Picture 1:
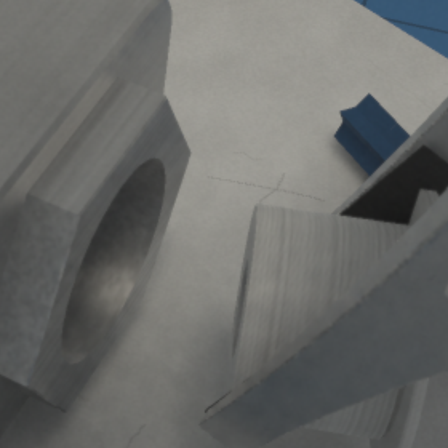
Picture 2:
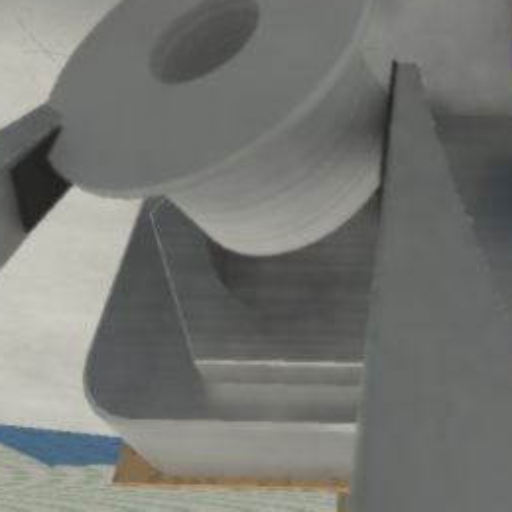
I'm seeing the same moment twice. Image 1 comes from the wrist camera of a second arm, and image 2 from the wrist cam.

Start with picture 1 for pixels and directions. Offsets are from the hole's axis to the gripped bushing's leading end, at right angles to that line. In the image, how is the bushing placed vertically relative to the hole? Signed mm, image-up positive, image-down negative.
+1 mm
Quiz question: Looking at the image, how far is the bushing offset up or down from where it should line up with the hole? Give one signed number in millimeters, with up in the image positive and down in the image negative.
+1 mm
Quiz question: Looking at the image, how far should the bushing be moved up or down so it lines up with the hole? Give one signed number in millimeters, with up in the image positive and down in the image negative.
-1 mm
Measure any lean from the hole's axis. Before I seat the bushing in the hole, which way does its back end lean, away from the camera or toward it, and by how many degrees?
Away from the camera, by 12.8 degrees.
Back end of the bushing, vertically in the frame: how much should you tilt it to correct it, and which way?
14.8°, down
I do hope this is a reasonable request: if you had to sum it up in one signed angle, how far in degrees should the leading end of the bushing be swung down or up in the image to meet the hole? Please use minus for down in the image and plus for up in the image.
+14.8°
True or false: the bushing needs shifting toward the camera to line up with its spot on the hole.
False
